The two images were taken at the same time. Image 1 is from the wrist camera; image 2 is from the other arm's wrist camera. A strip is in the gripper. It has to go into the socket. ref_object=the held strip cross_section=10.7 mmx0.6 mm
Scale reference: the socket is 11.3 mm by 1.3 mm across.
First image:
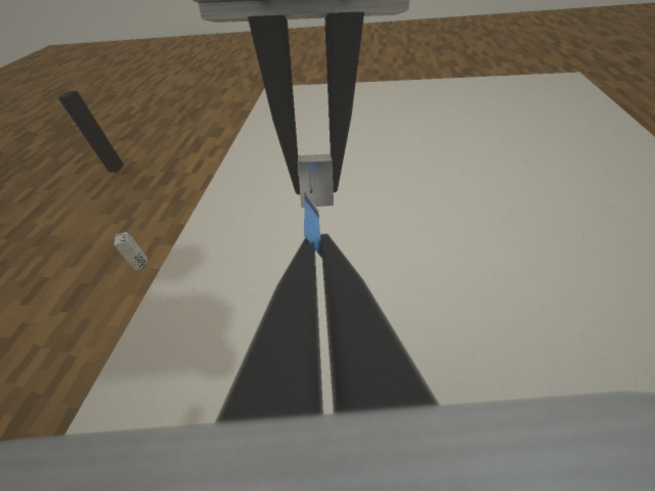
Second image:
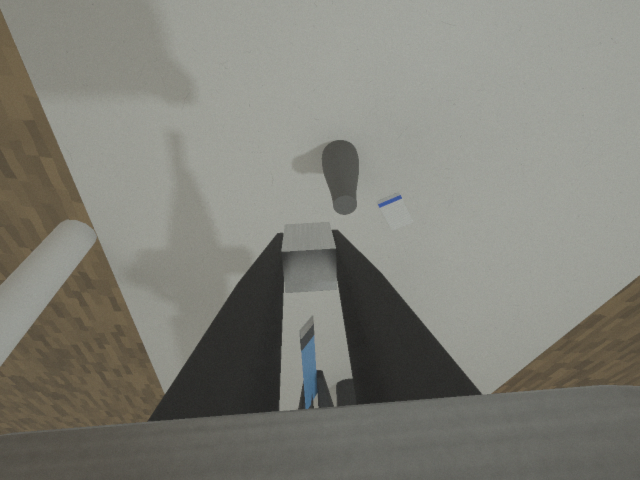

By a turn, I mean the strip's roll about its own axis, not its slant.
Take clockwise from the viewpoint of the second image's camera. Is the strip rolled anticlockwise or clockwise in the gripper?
clockwise
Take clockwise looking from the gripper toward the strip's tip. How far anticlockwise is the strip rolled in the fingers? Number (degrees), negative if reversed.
31
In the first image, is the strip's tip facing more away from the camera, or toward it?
away
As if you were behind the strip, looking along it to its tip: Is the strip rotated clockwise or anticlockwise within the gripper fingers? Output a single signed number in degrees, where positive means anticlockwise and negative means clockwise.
31
